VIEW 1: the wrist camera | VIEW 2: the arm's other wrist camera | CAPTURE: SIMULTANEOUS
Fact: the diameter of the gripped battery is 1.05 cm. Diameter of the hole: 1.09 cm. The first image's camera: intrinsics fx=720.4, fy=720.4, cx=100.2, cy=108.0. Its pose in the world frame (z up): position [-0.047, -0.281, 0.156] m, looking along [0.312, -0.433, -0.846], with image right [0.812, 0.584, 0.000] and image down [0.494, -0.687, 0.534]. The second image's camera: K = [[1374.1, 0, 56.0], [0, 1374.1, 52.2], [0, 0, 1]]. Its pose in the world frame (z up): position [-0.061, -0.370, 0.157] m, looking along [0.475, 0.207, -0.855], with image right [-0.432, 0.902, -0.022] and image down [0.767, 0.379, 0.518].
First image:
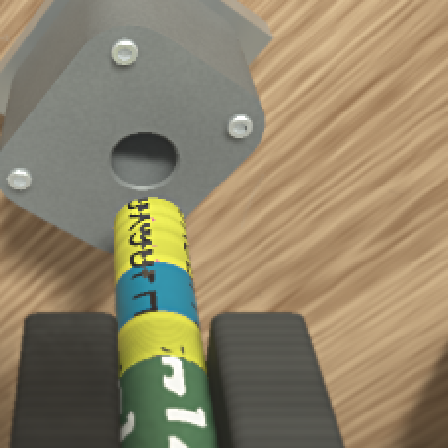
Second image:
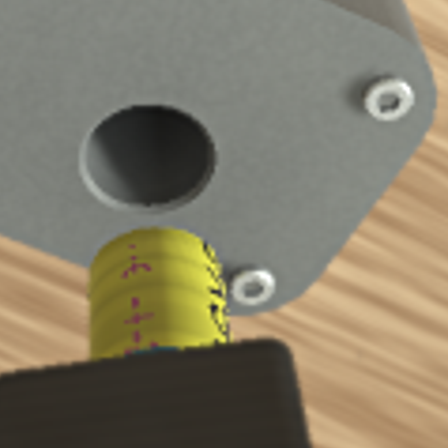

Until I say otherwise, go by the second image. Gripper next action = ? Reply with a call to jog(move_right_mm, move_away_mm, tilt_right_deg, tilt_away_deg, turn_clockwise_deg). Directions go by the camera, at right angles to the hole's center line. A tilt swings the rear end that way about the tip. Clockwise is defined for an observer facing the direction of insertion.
jog(-0.1, 0.0, 0, 0, 0)
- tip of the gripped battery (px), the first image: (149, 224)
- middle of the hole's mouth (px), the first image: (144, 161)
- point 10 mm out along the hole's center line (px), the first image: (147, 200)
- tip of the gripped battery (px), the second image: (154, 276)
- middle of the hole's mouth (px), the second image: (147, 160)
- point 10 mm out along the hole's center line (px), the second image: (151, 232)
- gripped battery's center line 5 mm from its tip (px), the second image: (157, 320)
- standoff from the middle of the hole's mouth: 15.5 mm
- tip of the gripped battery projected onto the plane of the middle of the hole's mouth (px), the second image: (147, 160)
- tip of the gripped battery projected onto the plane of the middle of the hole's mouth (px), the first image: (143, 161)
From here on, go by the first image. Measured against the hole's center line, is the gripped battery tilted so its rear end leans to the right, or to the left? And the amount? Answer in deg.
0°
